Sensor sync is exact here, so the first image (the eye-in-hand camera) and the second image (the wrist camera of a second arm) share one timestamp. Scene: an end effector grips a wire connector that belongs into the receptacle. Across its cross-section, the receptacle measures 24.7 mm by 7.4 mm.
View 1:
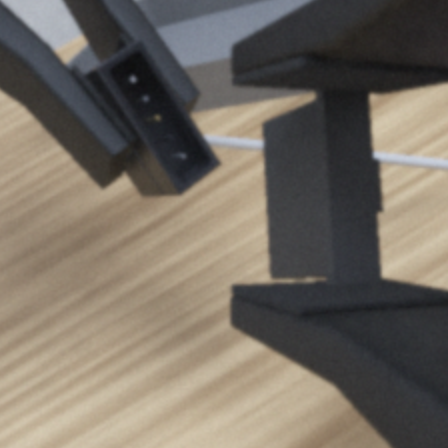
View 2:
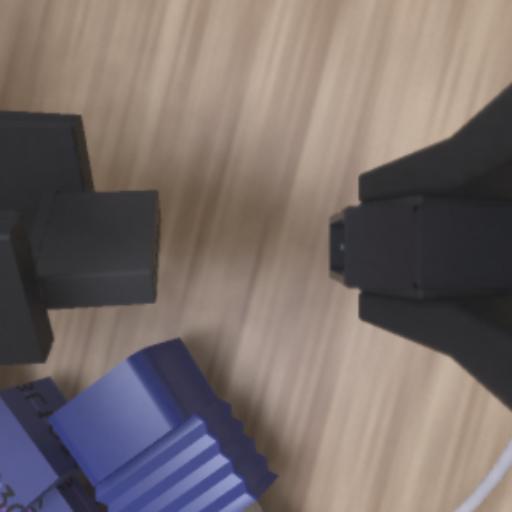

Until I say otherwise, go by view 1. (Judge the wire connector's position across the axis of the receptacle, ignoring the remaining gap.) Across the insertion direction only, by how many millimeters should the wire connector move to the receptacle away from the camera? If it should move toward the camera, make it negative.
-8 mm
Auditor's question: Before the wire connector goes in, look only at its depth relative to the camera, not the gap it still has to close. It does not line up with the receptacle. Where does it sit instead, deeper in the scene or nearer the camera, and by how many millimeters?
Deeper in the scene, 8 mm
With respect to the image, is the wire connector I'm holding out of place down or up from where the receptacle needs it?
down
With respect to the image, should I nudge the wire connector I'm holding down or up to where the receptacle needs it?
up
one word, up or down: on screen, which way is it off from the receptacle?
down
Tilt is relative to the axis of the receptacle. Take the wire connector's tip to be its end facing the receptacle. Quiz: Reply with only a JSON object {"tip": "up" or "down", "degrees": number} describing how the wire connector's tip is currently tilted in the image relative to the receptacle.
{"tip": "down", "degrees": 6}
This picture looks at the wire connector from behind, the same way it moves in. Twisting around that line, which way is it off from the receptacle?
Clockwise.
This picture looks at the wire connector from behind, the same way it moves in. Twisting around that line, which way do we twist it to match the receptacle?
Counterclockwise.
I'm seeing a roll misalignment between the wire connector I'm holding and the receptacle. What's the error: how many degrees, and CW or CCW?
35° CW
